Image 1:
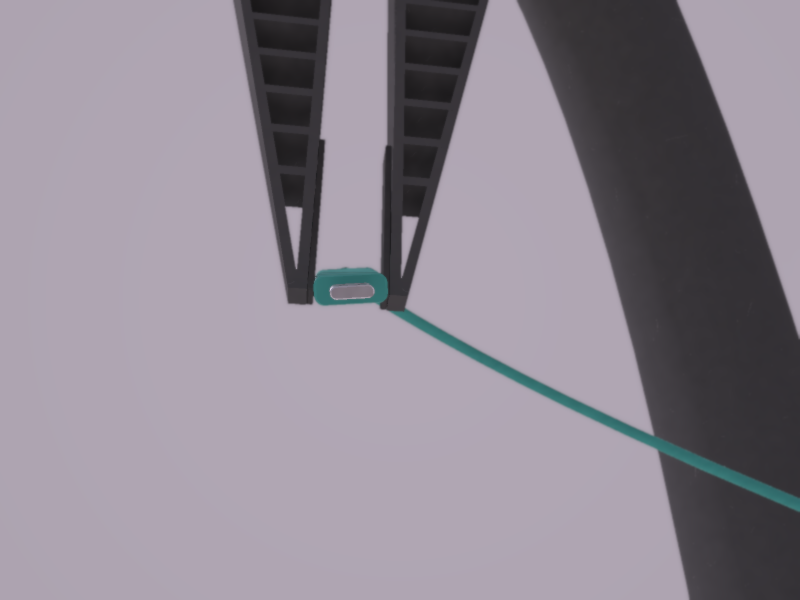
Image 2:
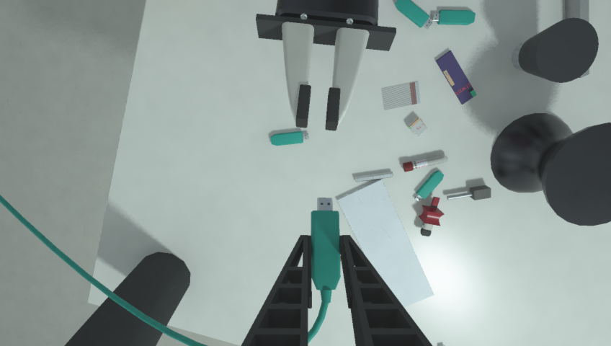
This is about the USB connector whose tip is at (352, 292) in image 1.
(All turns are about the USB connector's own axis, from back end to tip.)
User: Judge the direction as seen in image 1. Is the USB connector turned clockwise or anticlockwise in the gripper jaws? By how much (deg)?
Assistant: 7° anticlockwise

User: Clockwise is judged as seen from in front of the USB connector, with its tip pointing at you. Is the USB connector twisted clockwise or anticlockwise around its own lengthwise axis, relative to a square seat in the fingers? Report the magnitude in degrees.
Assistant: 7° anticlockwise

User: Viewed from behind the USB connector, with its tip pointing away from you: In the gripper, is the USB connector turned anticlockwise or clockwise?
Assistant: clockwise

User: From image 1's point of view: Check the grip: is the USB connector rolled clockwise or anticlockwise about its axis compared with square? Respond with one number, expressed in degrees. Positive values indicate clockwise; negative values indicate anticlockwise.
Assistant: -7
